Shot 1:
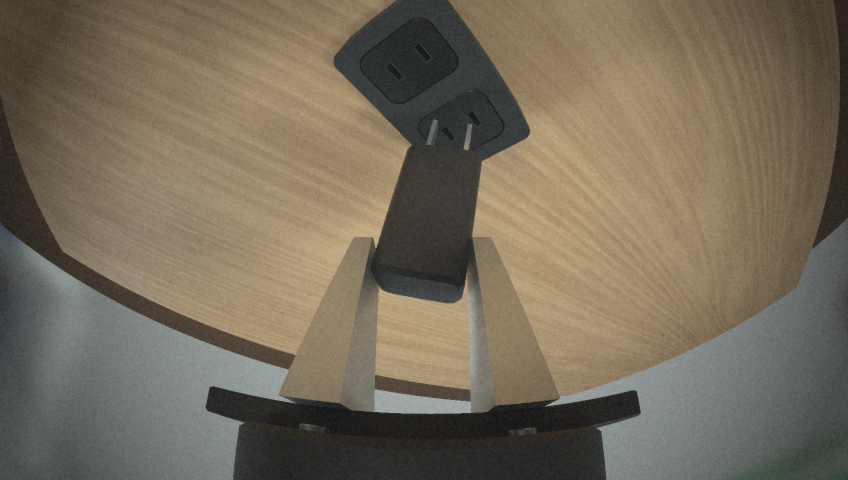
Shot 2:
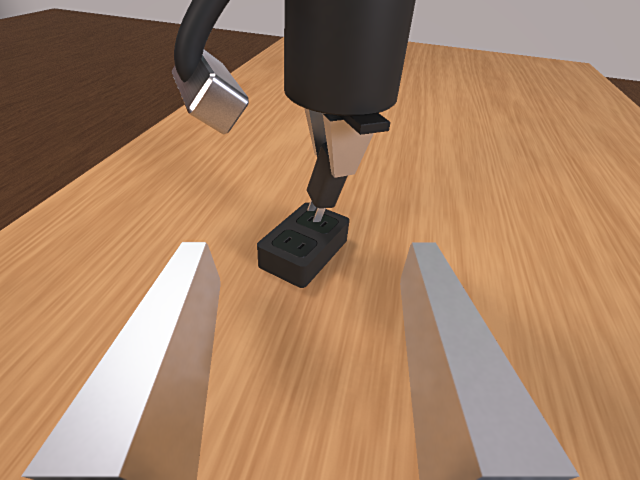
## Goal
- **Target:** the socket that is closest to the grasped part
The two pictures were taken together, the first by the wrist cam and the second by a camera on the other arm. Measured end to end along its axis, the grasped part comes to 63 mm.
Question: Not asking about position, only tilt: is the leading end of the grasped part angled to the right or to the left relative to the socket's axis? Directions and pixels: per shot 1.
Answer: right
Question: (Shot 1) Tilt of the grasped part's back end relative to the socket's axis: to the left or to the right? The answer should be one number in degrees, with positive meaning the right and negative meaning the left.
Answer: -12
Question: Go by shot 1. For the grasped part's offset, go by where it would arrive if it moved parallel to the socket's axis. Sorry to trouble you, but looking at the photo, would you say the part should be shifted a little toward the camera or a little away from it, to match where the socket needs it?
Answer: away
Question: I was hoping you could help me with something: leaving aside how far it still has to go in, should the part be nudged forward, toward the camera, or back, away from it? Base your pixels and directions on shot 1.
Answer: back
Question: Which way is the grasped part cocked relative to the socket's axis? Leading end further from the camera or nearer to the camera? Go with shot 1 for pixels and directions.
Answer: nearer
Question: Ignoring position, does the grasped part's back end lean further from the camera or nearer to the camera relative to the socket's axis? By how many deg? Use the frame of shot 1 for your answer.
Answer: 8° further
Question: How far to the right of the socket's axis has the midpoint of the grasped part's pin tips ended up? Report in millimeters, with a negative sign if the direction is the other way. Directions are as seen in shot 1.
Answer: -3.4
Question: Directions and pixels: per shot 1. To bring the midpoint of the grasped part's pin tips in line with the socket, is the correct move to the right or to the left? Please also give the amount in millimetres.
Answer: 3.4 mm right
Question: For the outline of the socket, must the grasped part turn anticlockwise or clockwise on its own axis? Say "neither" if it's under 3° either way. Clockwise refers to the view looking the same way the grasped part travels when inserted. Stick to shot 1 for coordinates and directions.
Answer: anticlockwise
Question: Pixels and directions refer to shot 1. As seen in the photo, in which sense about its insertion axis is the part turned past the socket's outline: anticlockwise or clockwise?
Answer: clockwise
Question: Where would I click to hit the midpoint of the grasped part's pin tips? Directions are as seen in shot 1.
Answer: [452, 127]
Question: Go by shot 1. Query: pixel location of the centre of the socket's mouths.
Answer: [461, 127]
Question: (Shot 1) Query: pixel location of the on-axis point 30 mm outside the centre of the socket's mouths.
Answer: [467, 173]
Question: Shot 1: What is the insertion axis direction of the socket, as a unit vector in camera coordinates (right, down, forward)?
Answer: [0.00, -0.77, 0.63]
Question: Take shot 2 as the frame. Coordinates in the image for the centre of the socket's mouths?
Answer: [317, 221]
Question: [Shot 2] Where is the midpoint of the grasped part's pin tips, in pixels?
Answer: [313, 216]
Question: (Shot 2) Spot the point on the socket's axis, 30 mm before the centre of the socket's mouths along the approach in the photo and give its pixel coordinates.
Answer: [319, 190]
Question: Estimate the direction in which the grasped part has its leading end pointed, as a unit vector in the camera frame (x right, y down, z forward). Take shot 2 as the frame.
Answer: [-0.28, 0.67, 0.69]
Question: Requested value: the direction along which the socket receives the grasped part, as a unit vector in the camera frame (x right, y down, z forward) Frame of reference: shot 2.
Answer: [-0.06, 0.77, 0.63]
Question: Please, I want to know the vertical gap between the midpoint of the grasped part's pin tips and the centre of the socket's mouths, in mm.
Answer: 9.9
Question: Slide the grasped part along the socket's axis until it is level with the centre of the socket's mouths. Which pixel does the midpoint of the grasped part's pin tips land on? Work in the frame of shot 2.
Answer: [313, 225]
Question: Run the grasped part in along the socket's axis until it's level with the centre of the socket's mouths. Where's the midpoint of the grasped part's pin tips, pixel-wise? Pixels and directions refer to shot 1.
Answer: [451, 114]
